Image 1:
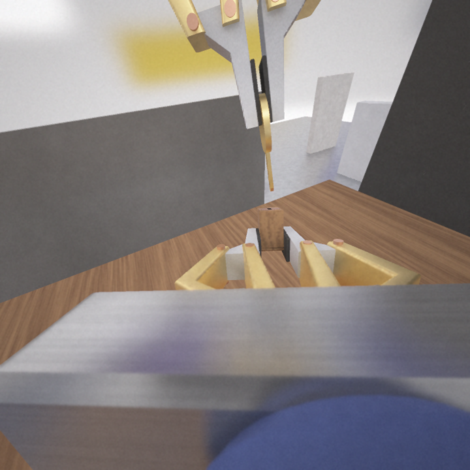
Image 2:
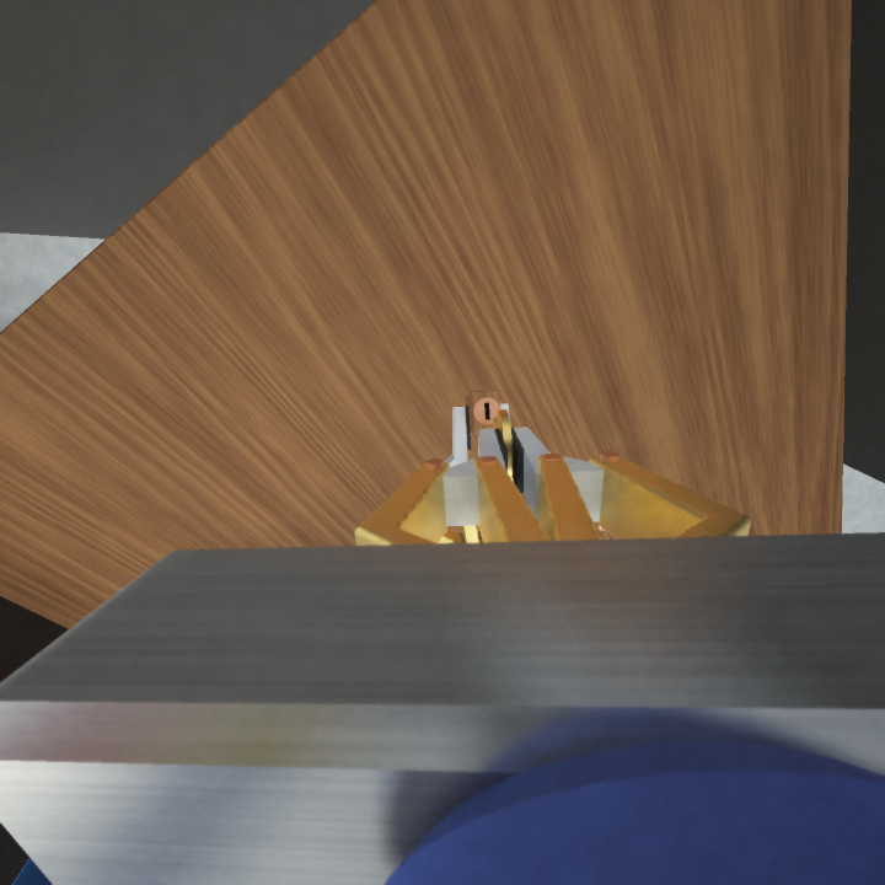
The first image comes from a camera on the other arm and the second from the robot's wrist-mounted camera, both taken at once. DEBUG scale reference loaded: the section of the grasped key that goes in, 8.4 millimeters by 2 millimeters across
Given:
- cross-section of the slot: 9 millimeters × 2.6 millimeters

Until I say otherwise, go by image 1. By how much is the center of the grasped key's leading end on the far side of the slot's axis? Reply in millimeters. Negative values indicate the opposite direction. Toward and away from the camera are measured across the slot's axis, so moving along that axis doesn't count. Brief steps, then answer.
Tip at x=271, y=190, slot at x=269, y=208
Gap along the axis ≈ 12.1 mm
Pushed straight in, it lands at x=272, y=209
Its miss has a component of 0.9 px toward the camera
Scale that way ≈ 0.16 px/mm
Offset = 0.9 / 0.16 = 5.6 mm
=> -5.6
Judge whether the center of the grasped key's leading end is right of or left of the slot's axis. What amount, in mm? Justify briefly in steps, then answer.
Tip at x=271, y=190, slot at x=269, y=208
Gap along the axis ≈ 12.1 mm
Pushed straight in, it lands at x=272, y=209
Its miss has a component of 2.7 px right
Scale that way ≈ 1.52 px/mm
Offset = 2.7 / 1.52 = 1.8 mm
=> right, 1.8 mm
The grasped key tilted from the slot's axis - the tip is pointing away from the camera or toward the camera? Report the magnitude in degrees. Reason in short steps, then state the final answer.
If it were straight, the grasped key would be seen about 89° from end-on
It's seen about 71° from end-on
Its back end leans 89 - 71 = 18° toward the camera, so its tip points away from the camera
=> away, 18°
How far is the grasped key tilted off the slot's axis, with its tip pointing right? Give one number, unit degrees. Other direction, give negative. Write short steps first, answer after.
Tip at x=271, y=190
50 mm back along its center line: x=260, y=94
If it were straight, that would be at x=270, y=101
The difference has a component of 9.3 px left
At about 1.91 px/mm, that's 9.3 / 1.91 = 4.9 mm
Its back end leans asin(4.9 / 50) = 6° that way, so its tip points right
=> 6
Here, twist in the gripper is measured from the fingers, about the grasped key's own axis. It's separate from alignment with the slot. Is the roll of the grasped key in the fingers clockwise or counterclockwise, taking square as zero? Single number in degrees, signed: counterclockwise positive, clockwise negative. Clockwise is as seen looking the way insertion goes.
0
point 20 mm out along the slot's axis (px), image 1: x=268, y=178
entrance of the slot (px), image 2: x=487, y=411
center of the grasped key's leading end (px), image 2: x=495, y=420
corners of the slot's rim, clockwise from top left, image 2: x=484, y=402, x=489, y=402, x=490, y=419, x=485, y=419
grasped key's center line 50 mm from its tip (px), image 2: x=507, y=457
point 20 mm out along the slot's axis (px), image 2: x=495, y=408
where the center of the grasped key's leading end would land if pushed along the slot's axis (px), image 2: x=490, y=421
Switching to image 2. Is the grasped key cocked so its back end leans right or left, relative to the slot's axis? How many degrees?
left, 6°
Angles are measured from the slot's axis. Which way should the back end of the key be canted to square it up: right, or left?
It should be canted right.
